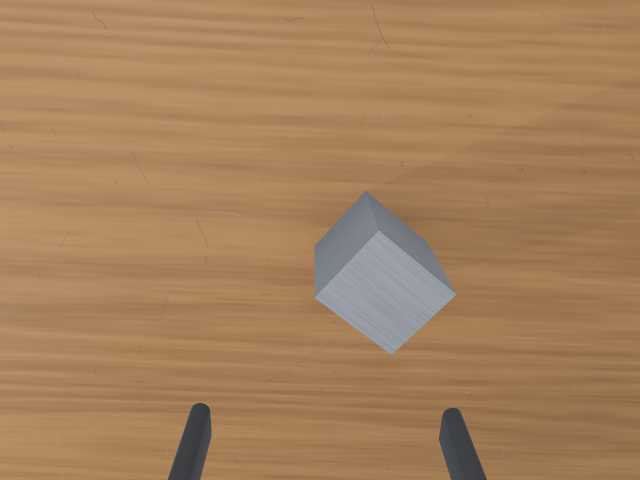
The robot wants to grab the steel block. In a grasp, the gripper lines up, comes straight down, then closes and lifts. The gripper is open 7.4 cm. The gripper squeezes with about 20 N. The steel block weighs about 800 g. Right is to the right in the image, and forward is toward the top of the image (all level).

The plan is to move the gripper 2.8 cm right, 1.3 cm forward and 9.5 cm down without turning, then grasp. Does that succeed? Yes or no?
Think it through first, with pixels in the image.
Open fingertips: [303, 259] and [453, 263]
Their height above the table: 2.1 cm
Way in: clear.
The fingers overlap it by 3.6 cm from their tips.
Width at the pads: 6.0 cm
Once gripped, the pads press on it head-on.
Weight: about 800 g
Center of mass: [377, 267], 0.1 cm horizontally from the middle of where it's gripped
The pads can hold that.
Answer: Yes

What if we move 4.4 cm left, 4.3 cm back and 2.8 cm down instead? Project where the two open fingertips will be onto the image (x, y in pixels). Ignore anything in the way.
[124, 454] and [306, 457]

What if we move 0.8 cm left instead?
[187, 419] and [415, 423]

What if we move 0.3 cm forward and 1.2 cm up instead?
[203, 441] and [450, 445]

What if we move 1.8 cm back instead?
[216, 462] and [434, 465]
